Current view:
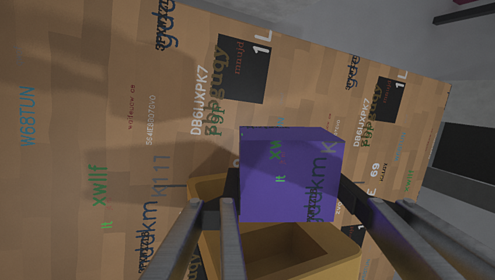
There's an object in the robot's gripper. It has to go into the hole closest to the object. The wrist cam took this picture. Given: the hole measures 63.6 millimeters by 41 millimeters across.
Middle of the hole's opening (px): (272, 245)
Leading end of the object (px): (280, 205)
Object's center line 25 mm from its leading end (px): (283, 172)
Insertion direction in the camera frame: [0.00, 0.97, 0.23]
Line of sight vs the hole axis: 50 deg
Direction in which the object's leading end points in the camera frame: [-0.02, 0.97, 0.26]
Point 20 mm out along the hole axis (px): (273, 221)
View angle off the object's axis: 58 deg
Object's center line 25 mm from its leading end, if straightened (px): (282, 171)
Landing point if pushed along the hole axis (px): (278, 246)

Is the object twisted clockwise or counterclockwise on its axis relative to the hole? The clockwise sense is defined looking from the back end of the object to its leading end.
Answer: Clockwise

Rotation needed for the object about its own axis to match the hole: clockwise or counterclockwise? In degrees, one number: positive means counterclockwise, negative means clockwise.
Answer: 20

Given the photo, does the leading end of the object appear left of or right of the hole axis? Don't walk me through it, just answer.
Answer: Right

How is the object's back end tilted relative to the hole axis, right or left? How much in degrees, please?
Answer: Right, 1 deg
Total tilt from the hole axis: 2 deg
